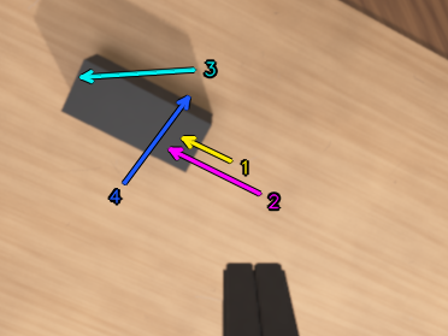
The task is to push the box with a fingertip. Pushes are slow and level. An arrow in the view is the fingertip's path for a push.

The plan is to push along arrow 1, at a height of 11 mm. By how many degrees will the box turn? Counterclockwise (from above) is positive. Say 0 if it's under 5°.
0
